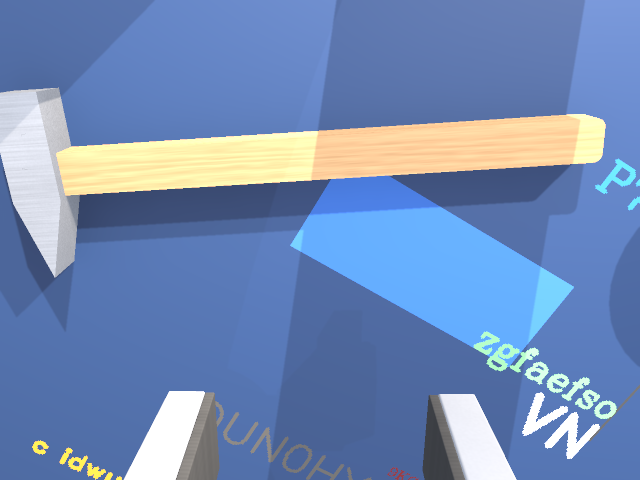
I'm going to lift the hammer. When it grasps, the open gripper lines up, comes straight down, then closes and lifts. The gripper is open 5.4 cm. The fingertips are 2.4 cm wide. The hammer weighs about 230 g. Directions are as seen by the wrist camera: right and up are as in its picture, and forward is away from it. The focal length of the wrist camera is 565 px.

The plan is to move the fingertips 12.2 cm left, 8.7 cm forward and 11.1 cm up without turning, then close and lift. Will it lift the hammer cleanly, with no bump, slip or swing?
Yes.

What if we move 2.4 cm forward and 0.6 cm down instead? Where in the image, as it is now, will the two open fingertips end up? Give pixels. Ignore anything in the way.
(231, 424) and (410, 426)

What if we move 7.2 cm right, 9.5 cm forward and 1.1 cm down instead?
(426, 381) and (552, 383)
